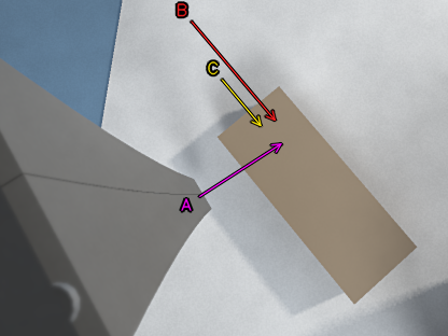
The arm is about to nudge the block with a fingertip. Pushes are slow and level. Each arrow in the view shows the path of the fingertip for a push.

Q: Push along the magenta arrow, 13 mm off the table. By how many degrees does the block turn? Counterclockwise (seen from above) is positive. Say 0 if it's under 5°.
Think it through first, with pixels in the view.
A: The push goes from (199, 196) to (280, 144).
In the view, it goes mostly right.
The center of mass is at (315, 190).
The push's line passes above the center of mass.
Pushing right, above the center of mass, turns it clockwise.
Answer: -22
